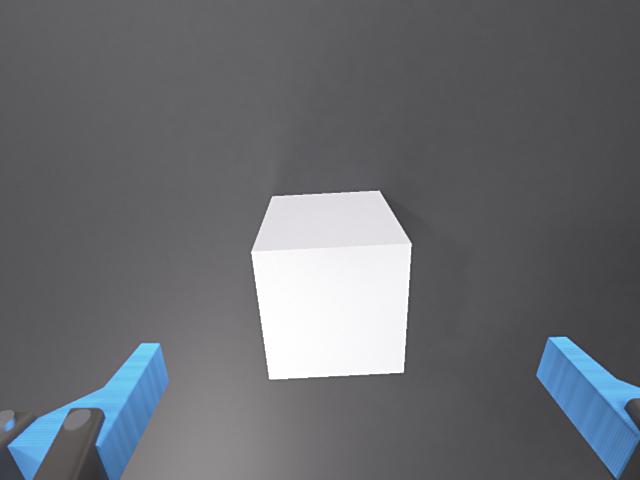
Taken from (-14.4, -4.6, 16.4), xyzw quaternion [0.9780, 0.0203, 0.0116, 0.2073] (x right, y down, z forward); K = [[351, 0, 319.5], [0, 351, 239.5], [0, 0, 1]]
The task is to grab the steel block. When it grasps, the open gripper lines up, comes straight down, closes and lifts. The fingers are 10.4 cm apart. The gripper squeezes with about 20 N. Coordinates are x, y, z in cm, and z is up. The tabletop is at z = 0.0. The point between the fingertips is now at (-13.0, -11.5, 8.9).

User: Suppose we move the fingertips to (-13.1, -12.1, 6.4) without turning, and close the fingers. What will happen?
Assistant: The fingers miss it, and close on air.
